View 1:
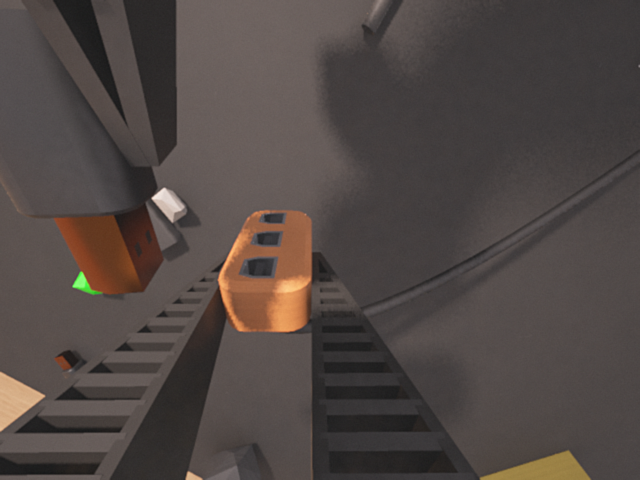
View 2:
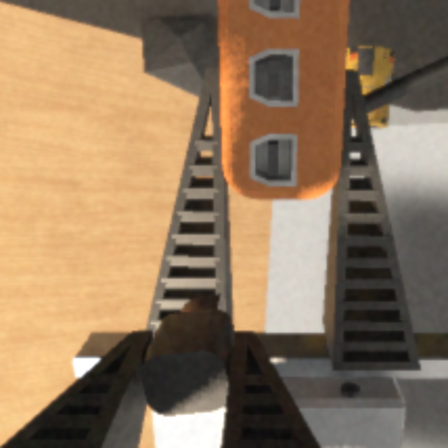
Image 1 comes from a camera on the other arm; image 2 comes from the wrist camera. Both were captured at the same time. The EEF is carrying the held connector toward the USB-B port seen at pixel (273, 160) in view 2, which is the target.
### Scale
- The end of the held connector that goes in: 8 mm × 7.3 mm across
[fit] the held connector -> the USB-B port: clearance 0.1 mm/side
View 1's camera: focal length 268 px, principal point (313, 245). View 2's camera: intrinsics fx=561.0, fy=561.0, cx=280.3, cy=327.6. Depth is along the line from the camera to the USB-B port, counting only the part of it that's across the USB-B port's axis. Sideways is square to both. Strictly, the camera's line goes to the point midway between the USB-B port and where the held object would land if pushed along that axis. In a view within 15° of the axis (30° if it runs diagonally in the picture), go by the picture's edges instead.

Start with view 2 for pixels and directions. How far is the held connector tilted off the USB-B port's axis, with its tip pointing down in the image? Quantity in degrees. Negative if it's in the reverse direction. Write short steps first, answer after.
Tip at (205, 314)
20 mm back along its center line: (193, 356)
If it were straight, that would be at (192, 357)
The difference has a component of 0.9 px up in the image
At about 5.66 px/mm, that's 0.9 / 5.66 = 0.2 mm
Its back end leans asin(0.2 / 20) = 1° that way, so its tip points down in the image
Final answer: 1

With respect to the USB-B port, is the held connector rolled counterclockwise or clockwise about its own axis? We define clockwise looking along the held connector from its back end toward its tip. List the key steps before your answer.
Across its tip, its midline runs from (187, 316) to (224, 312)
Matched to the USB-B port, that would run from (186, 314) to (224, 314)
So it's rolled about 7° counterclockwise
Final answer: counterclockwise

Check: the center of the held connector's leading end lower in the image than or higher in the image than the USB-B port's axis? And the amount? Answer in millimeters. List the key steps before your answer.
Tip at (205, 314), USB-B port at (273, 160)
Gap along the axis ≈ 17.5 mm
Pushed straight in, it lands at (214, 287)
Its miss has a component of 126.3 px down in the image
Scale that way ≈ 4.65 px/mm
Offset = 126.3 / 4.65 = 27.2 mm
Final answer: lower, 27.2 mm

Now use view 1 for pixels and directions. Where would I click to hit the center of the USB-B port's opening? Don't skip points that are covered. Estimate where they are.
(259, 266)

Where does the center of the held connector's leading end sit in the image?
(129, 277)

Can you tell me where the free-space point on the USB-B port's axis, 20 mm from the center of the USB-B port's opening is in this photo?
(250, 196)

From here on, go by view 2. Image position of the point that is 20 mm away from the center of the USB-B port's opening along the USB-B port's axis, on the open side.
(274, 171)

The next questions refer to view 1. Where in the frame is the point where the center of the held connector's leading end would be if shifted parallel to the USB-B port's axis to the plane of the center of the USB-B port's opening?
(162, 353)

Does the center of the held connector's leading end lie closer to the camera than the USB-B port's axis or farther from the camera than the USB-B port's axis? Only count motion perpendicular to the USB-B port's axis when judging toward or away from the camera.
closer
